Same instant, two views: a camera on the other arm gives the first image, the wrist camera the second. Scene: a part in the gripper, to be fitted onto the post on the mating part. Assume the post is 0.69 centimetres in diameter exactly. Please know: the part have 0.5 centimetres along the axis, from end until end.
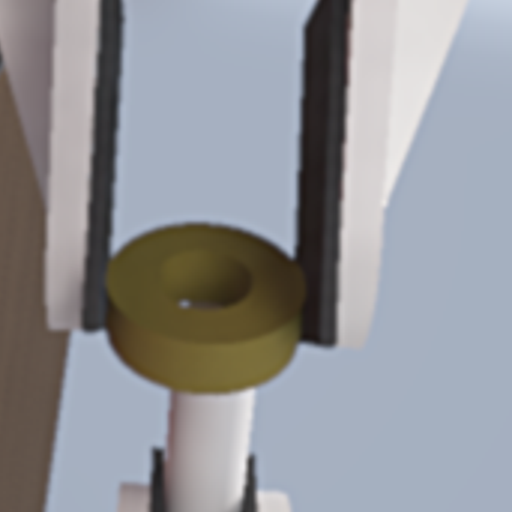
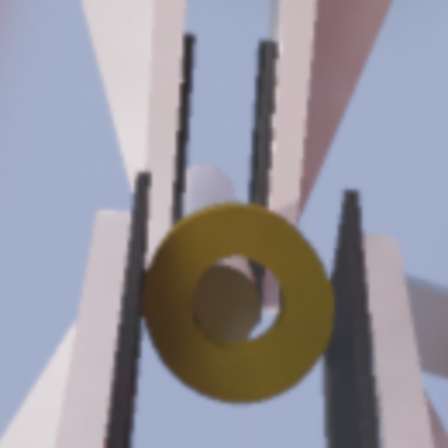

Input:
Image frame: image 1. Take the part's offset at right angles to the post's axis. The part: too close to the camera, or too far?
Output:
Too close
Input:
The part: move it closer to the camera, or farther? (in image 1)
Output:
Farther
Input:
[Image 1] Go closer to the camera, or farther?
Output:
Farther.
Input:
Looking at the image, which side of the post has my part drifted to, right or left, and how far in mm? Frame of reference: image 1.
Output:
Left, 1.2 mm
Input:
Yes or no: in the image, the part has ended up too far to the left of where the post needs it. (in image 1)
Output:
Yes
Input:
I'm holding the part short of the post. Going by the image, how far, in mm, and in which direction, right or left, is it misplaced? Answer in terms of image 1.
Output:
1.2 mm, left
